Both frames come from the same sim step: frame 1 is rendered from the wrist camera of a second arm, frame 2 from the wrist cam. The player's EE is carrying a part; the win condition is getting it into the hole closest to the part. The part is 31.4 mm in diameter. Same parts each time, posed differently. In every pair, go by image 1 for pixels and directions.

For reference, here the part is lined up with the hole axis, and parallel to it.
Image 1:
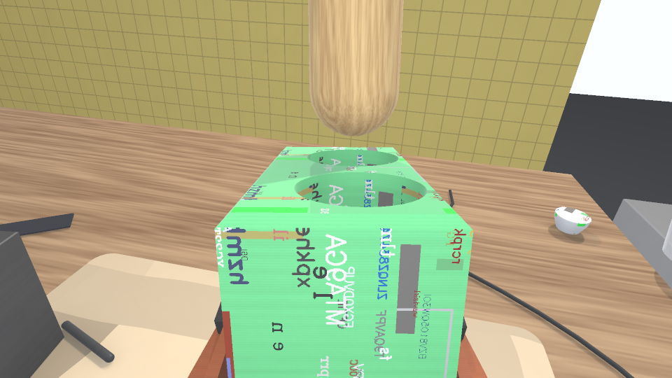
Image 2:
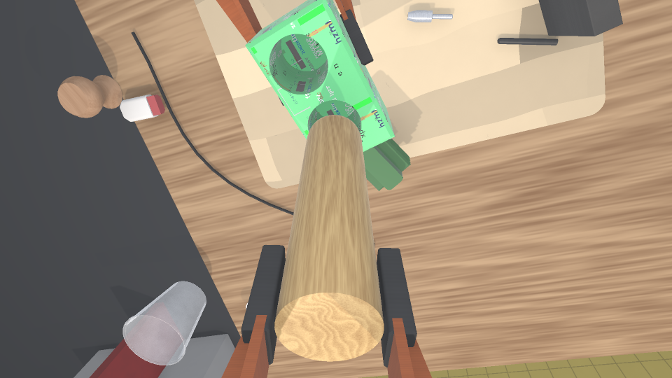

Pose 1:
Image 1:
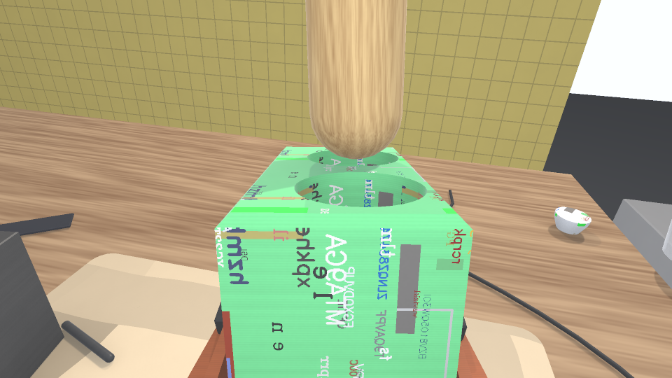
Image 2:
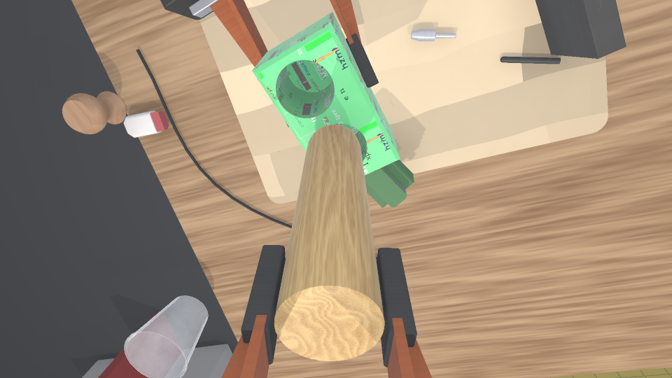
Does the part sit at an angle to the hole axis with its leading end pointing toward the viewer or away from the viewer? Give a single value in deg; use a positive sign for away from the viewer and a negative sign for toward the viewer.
2
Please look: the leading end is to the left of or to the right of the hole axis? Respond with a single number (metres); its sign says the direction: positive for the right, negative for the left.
0.0011
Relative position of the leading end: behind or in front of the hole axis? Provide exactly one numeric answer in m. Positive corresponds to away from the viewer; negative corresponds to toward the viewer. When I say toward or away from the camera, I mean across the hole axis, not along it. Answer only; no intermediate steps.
-0.0066
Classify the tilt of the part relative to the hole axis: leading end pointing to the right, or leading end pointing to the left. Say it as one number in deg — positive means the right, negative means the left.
1
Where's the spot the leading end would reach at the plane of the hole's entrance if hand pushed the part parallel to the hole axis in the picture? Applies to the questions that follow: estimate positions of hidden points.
[355, 160]
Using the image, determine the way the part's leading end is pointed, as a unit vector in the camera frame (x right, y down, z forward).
[0.02, 0.95, 0.30]

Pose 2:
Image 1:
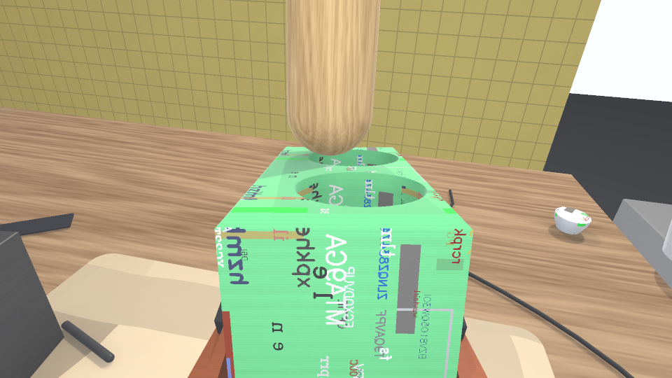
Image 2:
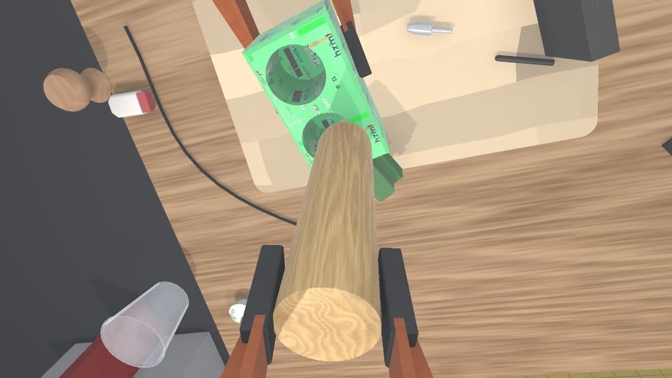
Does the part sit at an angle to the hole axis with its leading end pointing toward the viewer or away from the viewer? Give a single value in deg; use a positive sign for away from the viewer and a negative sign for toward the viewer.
4
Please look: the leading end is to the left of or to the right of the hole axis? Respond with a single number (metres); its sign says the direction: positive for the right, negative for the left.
-0.0091
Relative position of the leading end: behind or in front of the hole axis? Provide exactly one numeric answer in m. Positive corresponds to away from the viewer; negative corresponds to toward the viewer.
0.0041
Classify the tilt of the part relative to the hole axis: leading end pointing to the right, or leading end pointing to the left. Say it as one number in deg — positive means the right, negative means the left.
-2
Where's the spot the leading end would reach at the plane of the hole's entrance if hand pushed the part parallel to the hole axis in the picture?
[328, 154]
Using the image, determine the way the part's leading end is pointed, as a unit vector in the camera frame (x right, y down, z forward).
[-0.04, 0.94, 0.33]

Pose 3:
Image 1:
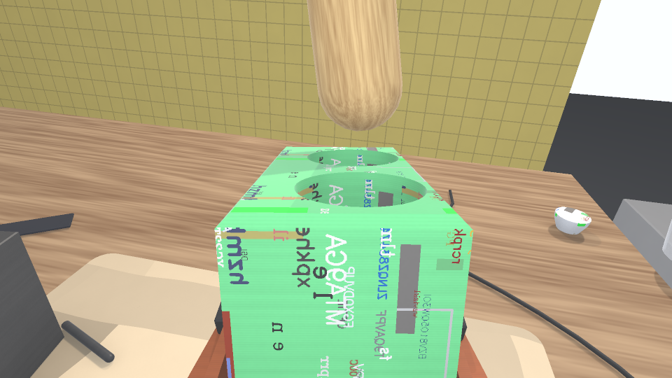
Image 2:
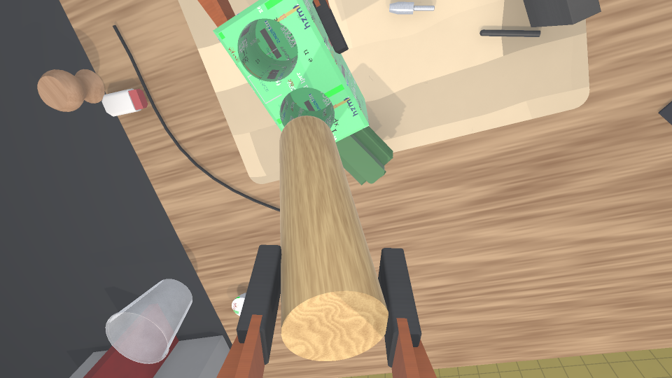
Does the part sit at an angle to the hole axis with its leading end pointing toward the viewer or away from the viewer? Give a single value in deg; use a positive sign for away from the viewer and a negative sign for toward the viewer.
-4
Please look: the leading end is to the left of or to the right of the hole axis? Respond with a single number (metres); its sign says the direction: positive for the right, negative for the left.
0.0040
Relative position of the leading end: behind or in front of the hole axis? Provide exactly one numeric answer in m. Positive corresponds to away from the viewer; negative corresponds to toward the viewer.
0.0067
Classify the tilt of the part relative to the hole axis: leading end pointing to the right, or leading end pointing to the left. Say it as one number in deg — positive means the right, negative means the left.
7
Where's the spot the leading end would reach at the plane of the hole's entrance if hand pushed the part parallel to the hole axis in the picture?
[363, 153]
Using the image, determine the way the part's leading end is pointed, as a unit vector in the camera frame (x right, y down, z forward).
[0.12, 0.97, 0.19]
